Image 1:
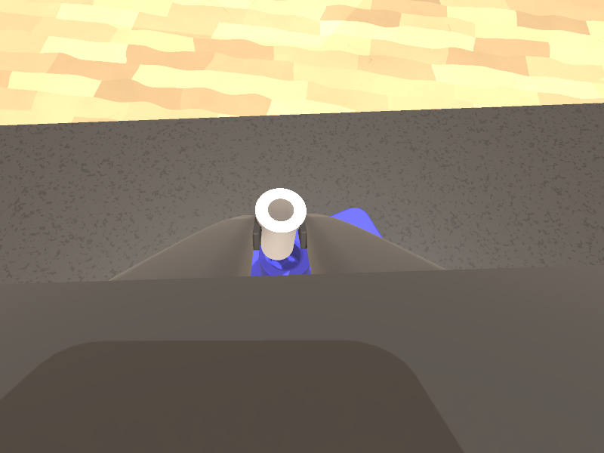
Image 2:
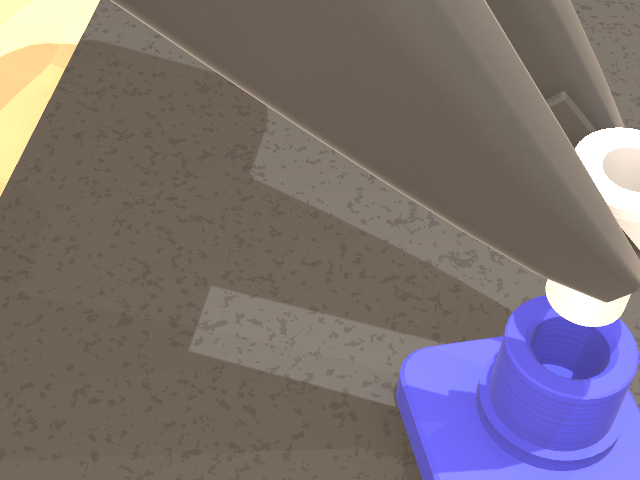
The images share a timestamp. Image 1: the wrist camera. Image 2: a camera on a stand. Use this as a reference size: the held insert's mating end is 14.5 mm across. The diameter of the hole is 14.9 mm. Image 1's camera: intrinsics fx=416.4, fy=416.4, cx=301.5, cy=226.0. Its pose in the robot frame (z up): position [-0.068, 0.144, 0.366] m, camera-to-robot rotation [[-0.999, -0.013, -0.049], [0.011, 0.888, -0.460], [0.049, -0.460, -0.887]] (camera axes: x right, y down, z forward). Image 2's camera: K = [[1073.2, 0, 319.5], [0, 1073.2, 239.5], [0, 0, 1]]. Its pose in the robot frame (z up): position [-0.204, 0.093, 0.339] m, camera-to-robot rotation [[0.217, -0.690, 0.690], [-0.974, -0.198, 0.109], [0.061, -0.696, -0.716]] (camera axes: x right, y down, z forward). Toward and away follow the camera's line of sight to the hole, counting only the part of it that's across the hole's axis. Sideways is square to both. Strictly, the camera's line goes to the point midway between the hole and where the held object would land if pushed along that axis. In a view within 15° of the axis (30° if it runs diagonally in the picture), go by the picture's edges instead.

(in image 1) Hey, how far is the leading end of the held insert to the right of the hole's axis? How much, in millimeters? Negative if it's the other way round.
-3.7
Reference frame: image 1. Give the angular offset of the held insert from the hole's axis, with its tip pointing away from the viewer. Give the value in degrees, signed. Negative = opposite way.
0
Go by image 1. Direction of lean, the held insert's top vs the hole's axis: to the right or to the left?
Right
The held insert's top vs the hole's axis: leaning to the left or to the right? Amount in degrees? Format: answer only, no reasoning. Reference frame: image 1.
Right, 3°
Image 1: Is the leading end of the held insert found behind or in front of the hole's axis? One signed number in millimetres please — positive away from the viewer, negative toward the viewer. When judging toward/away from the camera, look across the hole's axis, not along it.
0.0
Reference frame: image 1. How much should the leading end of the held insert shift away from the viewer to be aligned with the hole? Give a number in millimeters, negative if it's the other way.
0.0
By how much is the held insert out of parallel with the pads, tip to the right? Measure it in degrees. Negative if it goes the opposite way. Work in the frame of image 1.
-3
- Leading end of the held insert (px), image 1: (277, 245)
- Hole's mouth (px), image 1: (285, 253)
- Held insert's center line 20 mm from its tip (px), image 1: (279, 224)
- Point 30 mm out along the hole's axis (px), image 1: (286, 224)
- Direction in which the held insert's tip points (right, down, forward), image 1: [-0.09, 0.46, 0.88]
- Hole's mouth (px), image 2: (572, 343)
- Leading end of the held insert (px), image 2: (585, 294)
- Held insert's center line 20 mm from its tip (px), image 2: (614, 220)
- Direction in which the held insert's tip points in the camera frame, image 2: [-0.06, 0.66, 0.75]
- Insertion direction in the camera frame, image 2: [-0.06, 0.70, 0.72]
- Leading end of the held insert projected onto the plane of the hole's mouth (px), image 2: (573, 328)
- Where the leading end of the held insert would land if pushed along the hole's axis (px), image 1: (277, 253)
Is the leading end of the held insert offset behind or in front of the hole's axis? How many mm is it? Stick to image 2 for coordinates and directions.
Behind, 3.6 mm
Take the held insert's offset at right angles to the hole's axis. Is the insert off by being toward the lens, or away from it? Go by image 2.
Away from the lens, 3.6 mm.
